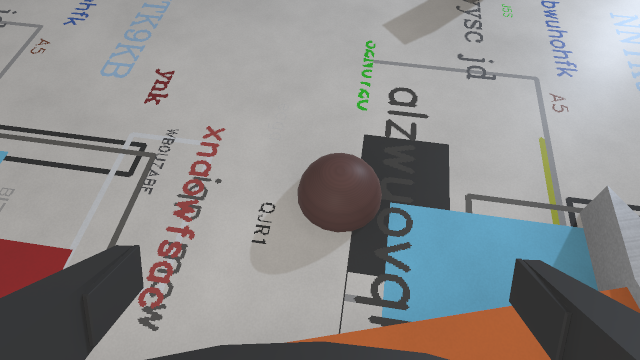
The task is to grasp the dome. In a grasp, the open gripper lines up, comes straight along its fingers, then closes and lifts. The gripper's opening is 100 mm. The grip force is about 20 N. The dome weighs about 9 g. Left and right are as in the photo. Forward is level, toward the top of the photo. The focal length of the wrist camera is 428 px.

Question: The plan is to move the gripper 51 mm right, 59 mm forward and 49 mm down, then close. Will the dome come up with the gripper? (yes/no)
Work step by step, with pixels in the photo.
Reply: Open fingertips: (325, 185) and (552, 192)
Their height above the table: 8 mm
Way in: a finger hits the dome at (323, 206).
Answer: no
